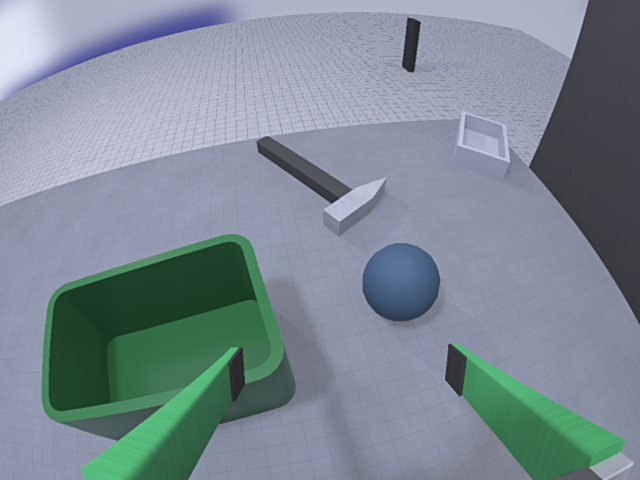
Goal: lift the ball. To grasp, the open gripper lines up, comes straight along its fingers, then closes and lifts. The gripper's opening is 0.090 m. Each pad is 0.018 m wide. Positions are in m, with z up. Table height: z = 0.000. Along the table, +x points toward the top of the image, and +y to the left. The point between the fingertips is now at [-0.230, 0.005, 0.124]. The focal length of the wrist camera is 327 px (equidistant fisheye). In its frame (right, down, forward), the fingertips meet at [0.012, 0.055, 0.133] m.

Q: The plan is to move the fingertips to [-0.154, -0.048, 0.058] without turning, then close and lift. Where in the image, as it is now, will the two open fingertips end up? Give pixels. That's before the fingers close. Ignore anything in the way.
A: [348, 293] and [464, 290]

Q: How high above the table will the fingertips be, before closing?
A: 0.058 m

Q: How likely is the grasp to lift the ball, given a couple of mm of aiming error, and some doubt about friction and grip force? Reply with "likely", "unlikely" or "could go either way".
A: unlikely

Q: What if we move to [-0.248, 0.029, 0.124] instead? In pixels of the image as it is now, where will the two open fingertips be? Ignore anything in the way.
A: [187, 400] and [398, 407]

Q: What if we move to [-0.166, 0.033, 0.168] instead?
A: [185, 192] and [384, 189]

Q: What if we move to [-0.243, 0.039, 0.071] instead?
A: [207, 408] and [361, 415]

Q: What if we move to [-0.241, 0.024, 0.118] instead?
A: [204, 390] and [404, 393]

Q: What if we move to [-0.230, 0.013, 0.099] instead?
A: [239, 379] and [415, 378]

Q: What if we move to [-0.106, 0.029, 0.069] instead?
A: [248, 233] and [362, 233]

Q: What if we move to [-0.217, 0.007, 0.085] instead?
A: [257, 366] and [417, 364]
